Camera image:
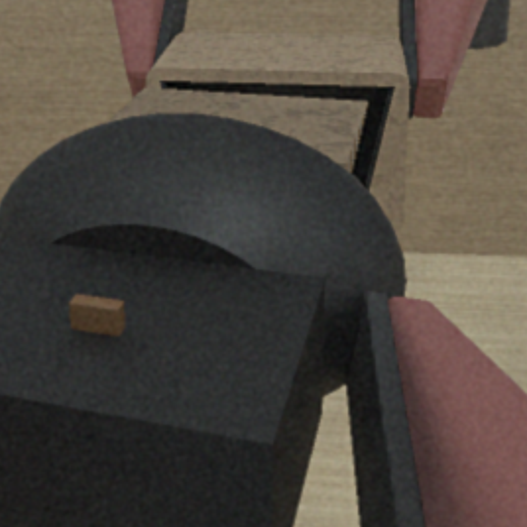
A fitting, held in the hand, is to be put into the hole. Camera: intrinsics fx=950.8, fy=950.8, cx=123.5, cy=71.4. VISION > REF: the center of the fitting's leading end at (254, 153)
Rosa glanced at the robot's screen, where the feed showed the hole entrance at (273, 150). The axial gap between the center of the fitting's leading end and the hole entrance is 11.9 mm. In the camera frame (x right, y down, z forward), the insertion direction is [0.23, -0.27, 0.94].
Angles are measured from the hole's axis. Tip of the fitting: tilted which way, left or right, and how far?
6° to the right
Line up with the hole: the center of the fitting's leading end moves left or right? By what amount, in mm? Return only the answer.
right, 2.7 mm
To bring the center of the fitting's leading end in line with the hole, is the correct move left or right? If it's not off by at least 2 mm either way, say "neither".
right
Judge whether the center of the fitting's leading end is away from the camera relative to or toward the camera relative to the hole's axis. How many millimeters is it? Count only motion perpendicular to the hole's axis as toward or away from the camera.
toward, 3.3 mm
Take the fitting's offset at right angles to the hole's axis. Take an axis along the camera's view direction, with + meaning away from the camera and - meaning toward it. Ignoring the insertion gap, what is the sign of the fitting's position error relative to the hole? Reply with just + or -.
-
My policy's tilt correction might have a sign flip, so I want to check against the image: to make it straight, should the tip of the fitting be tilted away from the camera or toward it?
The tip should be tilted away from the camera.
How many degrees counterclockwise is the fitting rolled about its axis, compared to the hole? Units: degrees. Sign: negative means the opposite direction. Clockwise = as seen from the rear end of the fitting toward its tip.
0
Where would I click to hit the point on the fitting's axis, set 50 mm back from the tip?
(147, 326)
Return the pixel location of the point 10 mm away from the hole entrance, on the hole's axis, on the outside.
(268, 173)
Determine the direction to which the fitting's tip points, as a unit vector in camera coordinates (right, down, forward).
[0.34, -0.27, 0.90]
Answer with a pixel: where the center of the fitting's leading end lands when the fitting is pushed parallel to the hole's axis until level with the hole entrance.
(261, 127)
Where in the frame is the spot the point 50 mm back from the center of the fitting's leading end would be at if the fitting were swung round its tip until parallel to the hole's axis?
(204, 331)
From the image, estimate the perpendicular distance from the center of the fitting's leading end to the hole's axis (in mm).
4.3 mm
